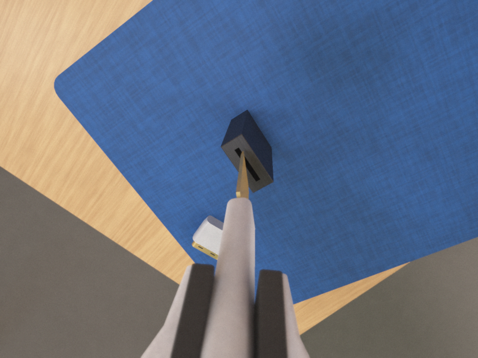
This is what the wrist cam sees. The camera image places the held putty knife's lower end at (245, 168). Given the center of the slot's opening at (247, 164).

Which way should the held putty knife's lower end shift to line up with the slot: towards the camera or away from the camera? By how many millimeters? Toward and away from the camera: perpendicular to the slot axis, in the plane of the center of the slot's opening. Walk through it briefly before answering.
Tip at (245, 168), slot at (247, 164)
Gap along the axis ≈ 4.7 mm
Pushed straight in, it lands at (245, 165)
Its miss has a component of 1.0 px away from the camera
Scale that way ≈ 1.55 px/mm
Offset = 1.0 / 1.55 = 0.6 mm
So: towards, 0.6 mm

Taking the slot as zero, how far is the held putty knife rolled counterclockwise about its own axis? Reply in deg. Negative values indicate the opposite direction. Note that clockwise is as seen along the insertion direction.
-25

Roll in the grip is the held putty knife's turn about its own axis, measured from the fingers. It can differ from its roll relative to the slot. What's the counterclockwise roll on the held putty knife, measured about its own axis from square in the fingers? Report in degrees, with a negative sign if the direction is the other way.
12

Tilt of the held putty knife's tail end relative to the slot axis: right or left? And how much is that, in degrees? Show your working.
Tip at (245, 168)
50 mm back along its center line: (241, 213)
If it were straight, that would be at (238, 214)
The difference has a component of 2.7 px right
At about 2.31 px/mm, that's 2.7 / 2.31 = 1.2 mm
Its tail end leans asin(1.2 / 50) = 1° that way, so its tip points left
So: right, 1°

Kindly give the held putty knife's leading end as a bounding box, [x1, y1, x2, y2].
[242, 151, 248, 185]

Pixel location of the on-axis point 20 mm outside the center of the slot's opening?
(245, 179)
